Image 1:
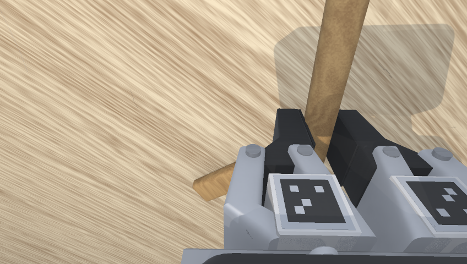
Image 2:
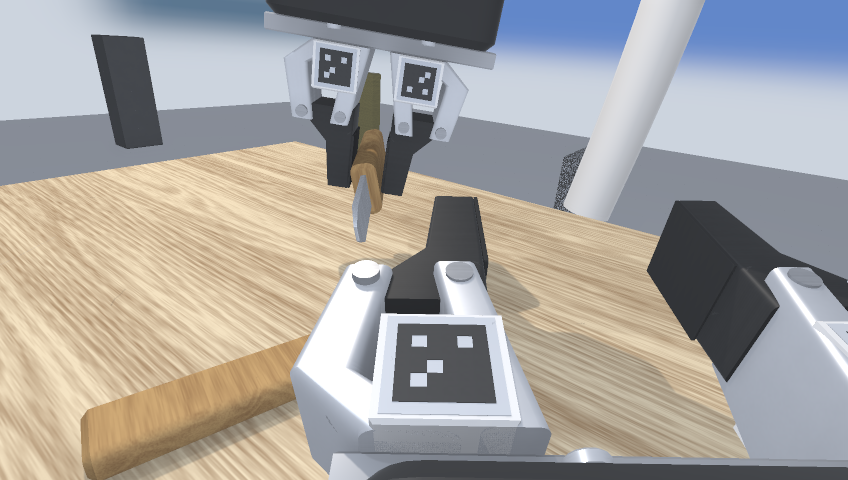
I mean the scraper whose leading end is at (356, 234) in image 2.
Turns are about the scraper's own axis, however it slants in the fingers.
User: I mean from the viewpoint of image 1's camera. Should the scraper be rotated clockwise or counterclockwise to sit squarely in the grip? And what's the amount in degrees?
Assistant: Counterclockwise, 16°
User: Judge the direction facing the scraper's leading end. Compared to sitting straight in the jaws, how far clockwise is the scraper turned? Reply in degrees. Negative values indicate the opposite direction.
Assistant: -16
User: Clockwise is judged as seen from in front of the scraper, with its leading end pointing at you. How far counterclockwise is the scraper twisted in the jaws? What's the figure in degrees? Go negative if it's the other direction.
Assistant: 16
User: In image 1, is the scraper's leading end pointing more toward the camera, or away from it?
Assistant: Away
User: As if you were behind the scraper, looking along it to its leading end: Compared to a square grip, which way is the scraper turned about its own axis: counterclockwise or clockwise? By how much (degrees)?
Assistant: Clockwise, 16°
